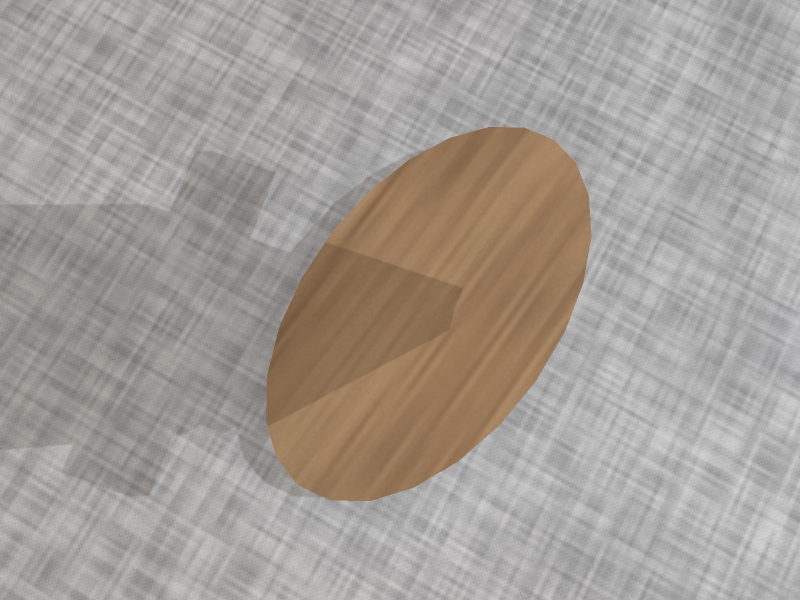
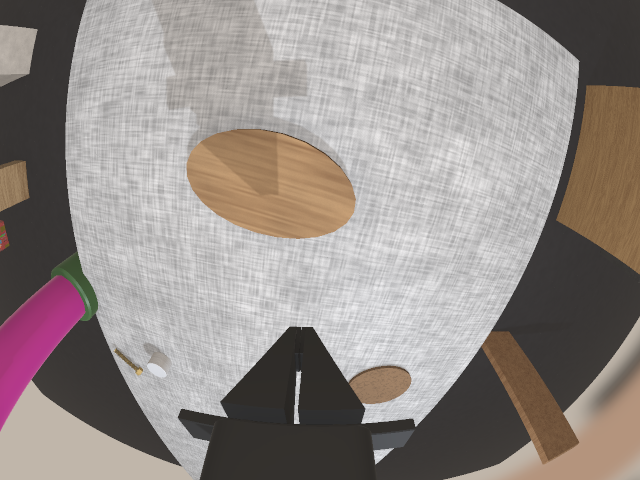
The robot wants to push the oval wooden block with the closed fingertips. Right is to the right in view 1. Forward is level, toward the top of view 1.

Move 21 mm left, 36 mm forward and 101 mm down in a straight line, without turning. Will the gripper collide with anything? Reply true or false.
true
